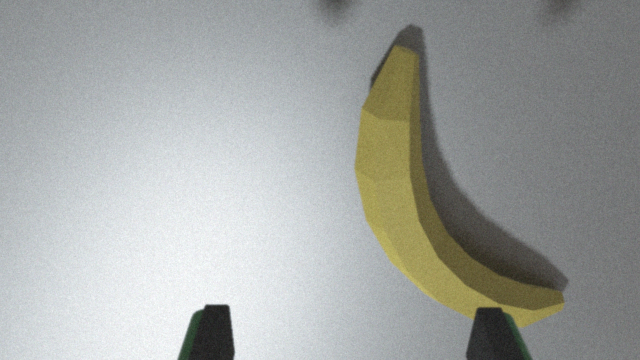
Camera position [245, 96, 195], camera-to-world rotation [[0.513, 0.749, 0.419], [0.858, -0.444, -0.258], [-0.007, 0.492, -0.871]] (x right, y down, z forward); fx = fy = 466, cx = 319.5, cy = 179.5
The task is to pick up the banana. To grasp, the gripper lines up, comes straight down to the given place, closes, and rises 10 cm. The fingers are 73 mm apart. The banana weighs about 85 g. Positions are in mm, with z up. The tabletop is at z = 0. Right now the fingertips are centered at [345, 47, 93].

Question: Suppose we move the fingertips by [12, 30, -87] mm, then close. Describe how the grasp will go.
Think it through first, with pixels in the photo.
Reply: Open fingertips: [331, 177] and [489, 179]
Their height above the table: 6 mm
Way in: clear.
The fingers overlap it by 20 mm from their tips.
Width at the pads: 35 mm
Once gripped, the pads press on it head-on.
Weight: about 85 g
Center of mass: [436, 235], 38 mm horizontally from the middle of where it's gripped
The pads can hold that.
Answer: It's held firmly, and lifts cleanly.

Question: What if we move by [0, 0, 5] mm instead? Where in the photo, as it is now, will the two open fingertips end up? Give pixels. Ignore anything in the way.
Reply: [230, 343] and [475, 345]

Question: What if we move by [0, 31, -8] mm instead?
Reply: [318, 272] and [557, 275]

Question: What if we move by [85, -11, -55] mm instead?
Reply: [334, 357] and [482, 359]
